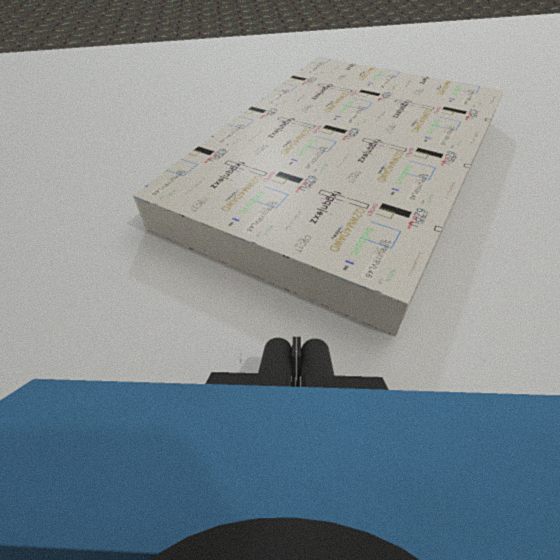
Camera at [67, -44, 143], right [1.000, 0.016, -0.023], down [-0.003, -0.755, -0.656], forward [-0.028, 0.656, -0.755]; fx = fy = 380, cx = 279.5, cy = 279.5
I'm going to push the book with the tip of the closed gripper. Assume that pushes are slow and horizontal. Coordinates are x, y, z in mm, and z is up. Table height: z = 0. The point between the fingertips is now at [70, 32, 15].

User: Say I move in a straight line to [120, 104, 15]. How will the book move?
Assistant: It slides, and turns counterclockwise by about 15° (seen from above).
